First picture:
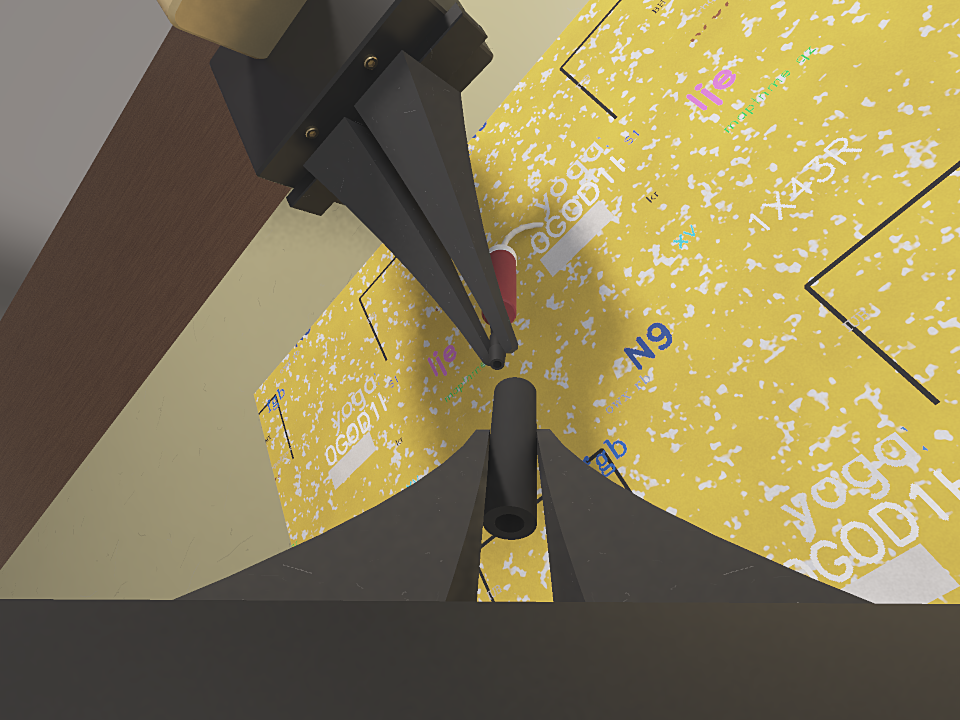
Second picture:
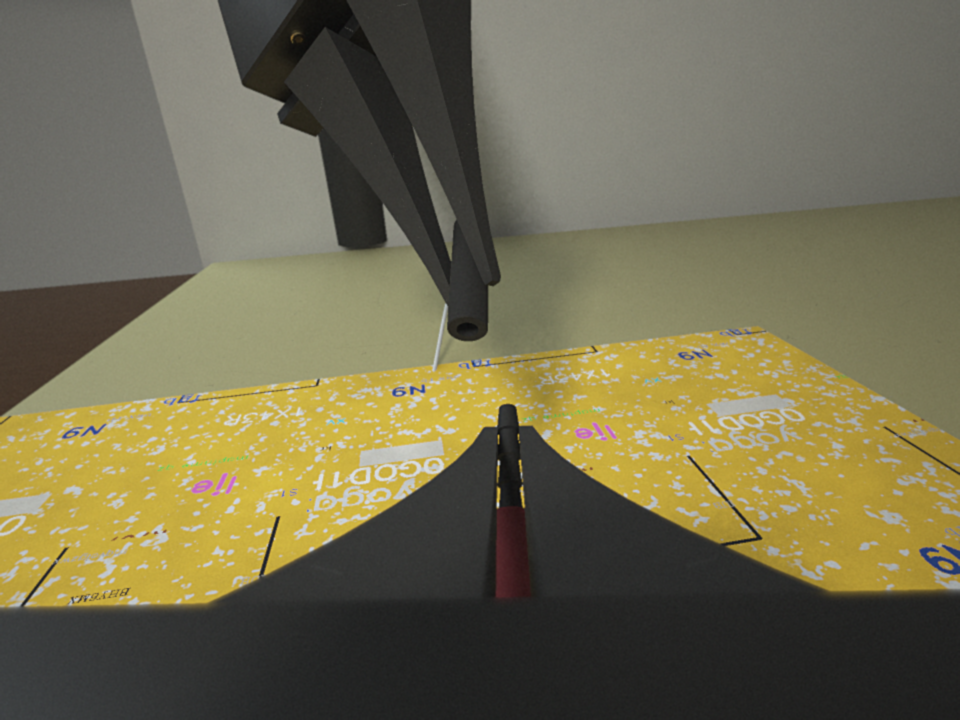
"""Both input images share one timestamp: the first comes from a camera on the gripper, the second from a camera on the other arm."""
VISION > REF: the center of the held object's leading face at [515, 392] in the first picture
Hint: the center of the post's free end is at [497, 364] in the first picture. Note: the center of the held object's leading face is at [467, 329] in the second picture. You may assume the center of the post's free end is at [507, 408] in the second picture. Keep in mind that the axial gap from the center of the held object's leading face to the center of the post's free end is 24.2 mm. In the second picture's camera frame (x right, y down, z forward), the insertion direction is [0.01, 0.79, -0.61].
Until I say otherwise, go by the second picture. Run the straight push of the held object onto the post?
No. Move the held object 11 mm to the right and 3 mm away from the viewer. Then guide it straight on.
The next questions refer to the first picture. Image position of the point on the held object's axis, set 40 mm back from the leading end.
[509, 514]
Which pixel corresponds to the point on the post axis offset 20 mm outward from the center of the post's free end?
[495, 407]
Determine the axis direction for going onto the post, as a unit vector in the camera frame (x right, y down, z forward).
[0.03, -0.61, 0.79]
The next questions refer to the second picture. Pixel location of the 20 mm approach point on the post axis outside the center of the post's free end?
[505, 347]
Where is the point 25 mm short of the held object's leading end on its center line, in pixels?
[469, 265]
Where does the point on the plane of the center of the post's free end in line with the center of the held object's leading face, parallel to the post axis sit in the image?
[465, 402]
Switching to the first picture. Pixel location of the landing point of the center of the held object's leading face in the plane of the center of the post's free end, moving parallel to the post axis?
[515, 340]
